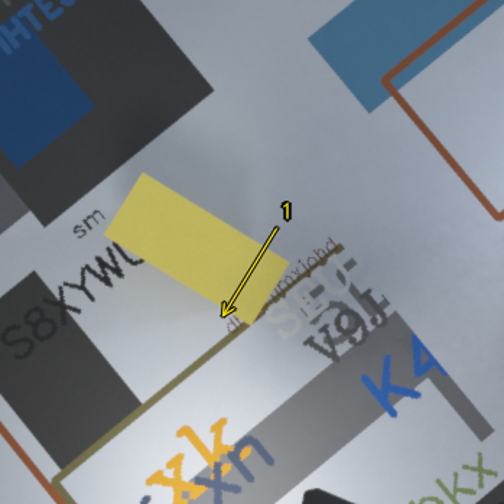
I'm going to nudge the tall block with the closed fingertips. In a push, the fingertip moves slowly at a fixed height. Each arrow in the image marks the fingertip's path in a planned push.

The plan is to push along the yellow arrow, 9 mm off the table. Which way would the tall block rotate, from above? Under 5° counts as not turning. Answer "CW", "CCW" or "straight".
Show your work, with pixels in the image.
The push goes from (276, 228) to (223, 315).
In the image, it goes mostly down.
The center of mass is at (193, 253).
The push's line passes right of the center of mass.
Pushing down, right of the center of mass, turns it clockwise.
Answer: CW
